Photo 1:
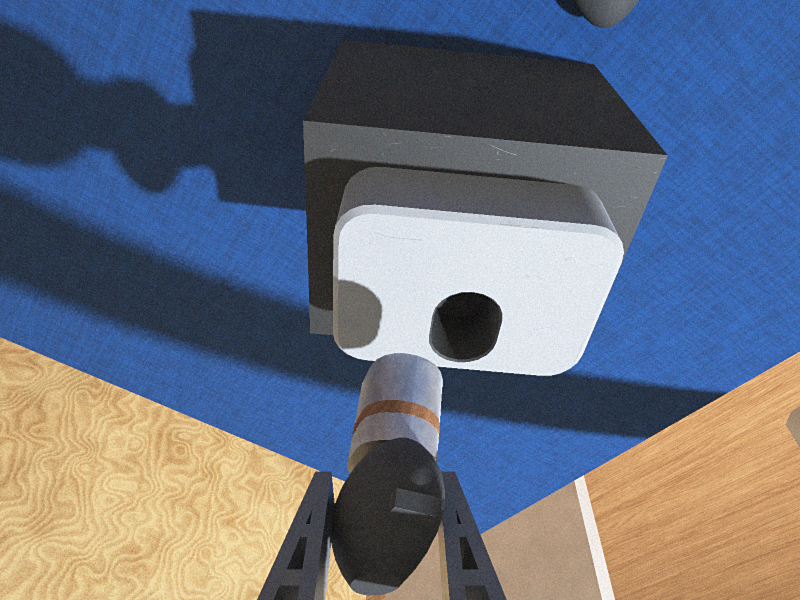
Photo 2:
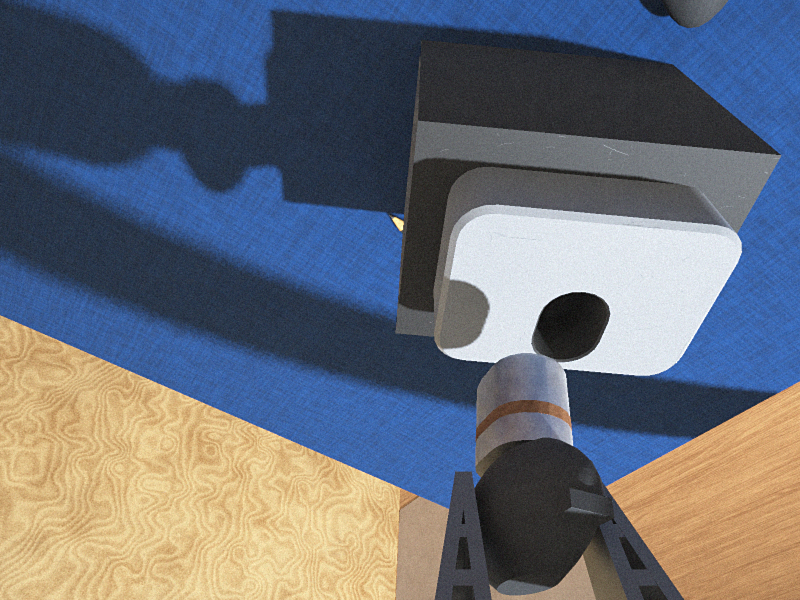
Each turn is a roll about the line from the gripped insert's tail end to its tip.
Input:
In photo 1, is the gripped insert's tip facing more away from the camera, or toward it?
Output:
away
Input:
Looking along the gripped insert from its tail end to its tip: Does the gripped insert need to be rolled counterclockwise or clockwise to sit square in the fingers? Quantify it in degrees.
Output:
17° counterclockwise
